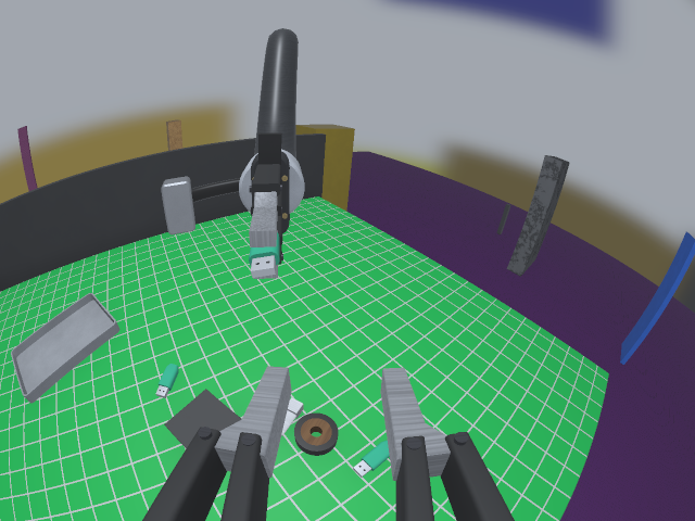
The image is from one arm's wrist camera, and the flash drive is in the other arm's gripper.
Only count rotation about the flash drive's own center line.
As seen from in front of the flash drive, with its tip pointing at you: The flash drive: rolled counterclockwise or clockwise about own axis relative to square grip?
counterclockwise
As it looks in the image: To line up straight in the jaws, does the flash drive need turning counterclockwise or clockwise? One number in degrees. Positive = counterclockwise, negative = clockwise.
-8
